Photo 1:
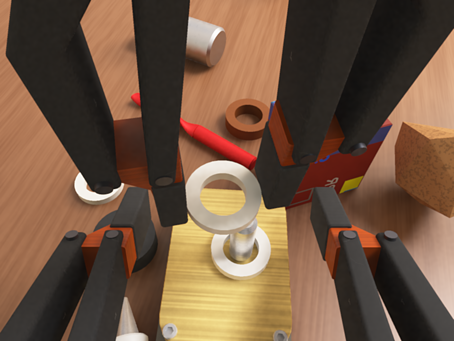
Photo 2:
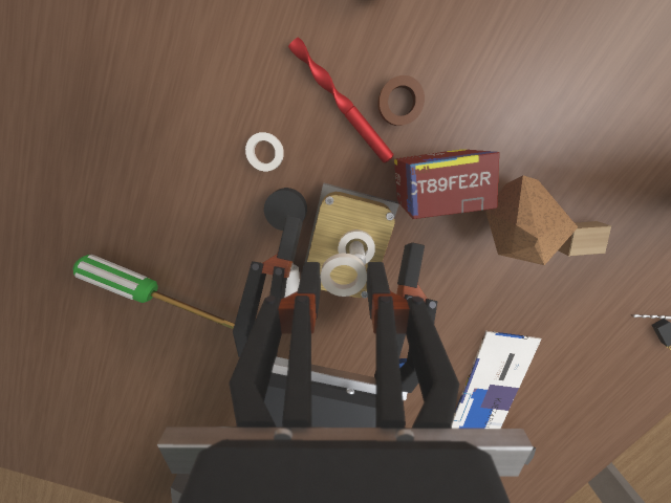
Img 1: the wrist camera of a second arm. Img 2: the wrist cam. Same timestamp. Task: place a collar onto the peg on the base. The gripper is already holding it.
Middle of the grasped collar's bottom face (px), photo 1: (222, 199)
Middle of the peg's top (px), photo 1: (244, 220)
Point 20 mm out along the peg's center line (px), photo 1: (248, 194)
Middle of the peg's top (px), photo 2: (358, 262)
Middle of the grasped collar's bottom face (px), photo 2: (343, 273)
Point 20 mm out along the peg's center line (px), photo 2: (359, 275)
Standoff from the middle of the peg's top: 18 mm
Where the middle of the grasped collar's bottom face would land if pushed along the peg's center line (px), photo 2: (343, 261)
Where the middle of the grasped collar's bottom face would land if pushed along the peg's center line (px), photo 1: (221, 223)
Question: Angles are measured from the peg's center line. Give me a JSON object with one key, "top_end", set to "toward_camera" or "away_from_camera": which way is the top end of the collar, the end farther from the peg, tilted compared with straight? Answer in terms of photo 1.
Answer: {"top_end": "toward_camera"}
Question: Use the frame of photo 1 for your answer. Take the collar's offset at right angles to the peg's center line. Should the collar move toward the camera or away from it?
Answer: away
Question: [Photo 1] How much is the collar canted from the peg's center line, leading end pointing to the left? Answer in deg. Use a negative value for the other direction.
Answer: 2.4
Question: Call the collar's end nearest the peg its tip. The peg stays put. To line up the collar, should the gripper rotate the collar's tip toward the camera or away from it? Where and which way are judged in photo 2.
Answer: Rotate the tip 6.8° away from the camera.
